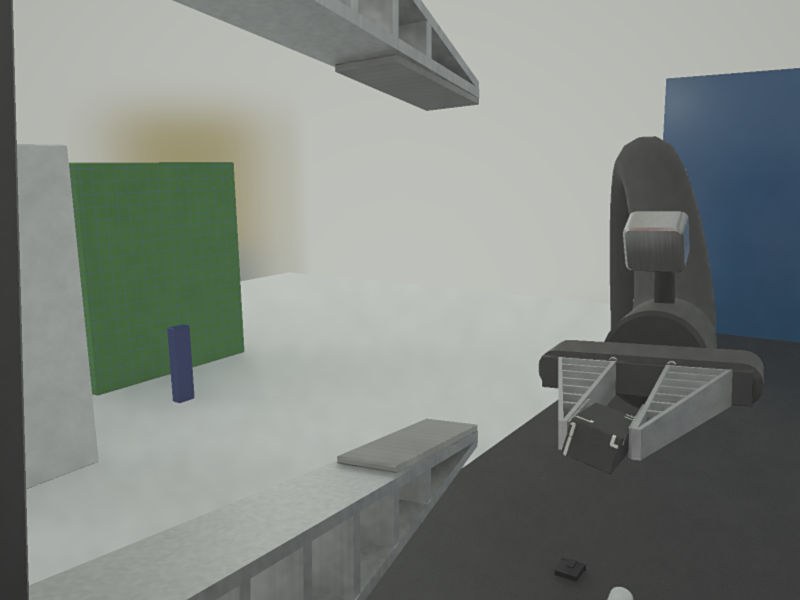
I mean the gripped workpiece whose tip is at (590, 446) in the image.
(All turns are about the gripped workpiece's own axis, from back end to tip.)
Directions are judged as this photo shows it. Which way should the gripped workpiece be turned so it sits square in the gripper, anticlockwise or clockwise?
Anticlockwise
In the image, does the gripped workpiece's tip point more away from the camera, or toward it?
Toward
